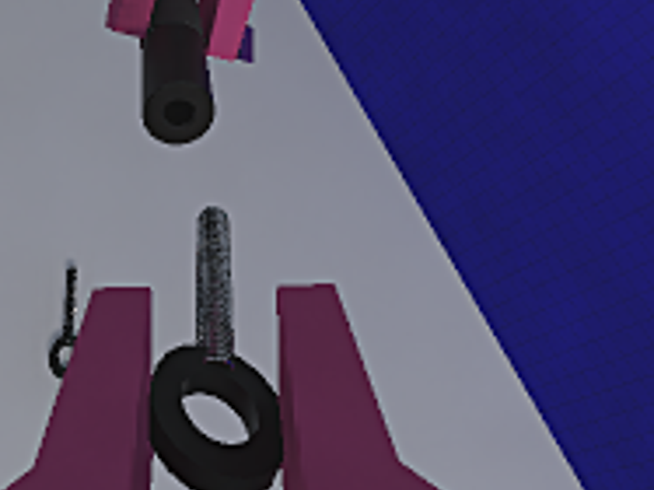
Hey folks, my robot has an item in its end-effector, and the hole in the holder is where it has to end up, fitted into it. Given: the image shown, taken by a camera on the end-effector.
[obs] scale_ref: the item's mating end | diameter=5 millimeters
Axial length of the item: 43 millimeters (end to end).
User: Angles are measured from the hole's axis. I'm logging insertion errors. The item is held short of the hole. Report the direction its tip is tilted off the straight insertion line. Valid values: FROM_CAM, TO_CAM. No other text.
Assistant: FROM_CAM

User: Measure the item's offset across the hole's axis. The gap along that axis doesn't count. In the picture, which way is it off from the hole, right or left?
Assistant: right

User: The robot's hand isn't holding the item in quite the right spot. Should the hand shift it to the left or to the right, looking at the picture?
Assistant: It should shift it to the left.

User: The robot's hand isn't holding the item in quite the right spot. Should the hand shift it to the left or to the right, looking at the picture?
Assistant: It should shift it to the left.

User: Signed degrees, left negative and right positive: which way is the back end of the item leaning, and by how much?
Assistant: -4°

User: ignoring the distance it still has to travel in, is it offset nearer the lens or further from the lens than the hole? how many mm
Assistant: nearer the lens, 2.6 mm

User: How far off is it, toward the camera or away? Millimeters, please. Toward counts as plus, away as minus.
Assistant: +2.6 mm

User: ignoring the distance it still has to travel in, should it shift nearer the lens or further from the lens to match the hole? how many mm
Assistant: further from the lens, 2.6 mm
